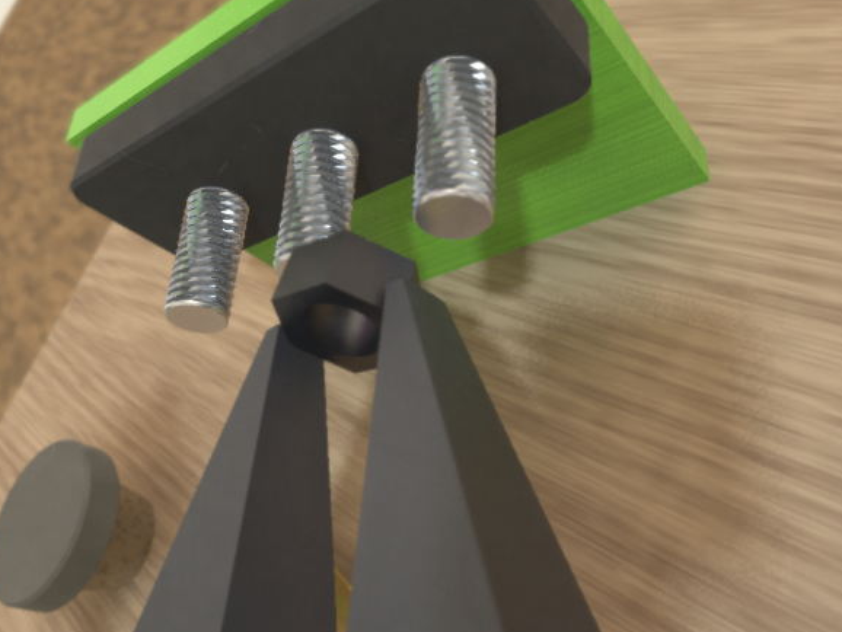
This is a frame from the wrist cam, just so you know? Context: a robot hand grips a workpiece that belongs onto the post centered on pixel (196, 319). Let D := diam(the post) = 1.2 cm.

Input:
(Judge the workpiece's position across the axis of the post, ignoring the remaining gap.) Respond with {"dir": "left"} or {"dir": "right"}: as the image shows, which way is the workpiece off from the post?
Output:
{"dir": "right"}

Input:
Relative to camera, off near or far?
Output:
Near

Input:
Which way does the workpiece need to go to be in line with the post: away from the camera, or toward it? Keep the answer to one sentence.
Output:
It needs to go away from the camera.

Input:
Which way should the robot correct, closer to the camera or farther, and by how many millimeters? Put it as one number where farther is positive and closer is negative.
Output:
+29.9 mm

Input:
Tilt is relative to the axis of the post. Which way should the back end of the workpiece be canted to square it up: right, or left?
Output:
It should be canted right.

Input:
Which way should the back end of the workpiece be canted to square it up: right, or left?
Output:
It should be canted right.

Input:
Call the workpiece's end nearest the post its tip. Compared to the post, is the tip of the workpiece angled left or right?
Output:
Right.

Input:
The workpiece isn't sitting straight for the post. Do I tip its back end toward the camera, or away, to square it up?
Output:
Away
